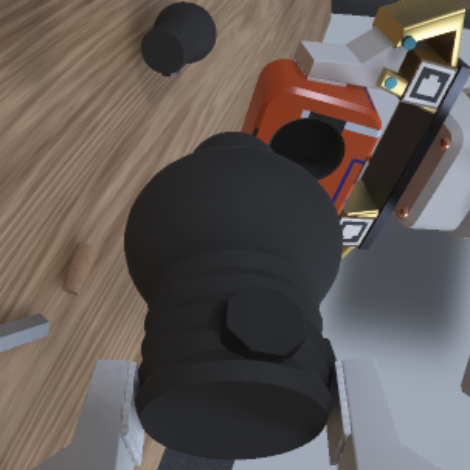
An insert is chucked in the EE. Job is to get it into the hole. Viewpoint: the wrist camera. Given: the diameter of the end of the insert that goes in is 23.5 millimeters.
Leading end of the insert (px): [233, 167]
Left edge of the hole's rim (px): [269, 154]
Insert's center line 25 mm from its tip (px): [233, 232]
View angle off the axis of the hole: 35 degrees
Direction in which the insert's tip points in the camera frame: [0.01, -0.70, 0.71]
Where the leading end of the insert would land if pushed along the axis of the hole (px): [234, 116]

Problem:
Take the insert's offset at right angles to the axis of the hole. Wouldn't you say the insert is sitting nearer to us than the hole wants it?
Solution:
Yes

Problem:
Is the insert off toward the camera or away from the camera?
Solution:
toward the camera
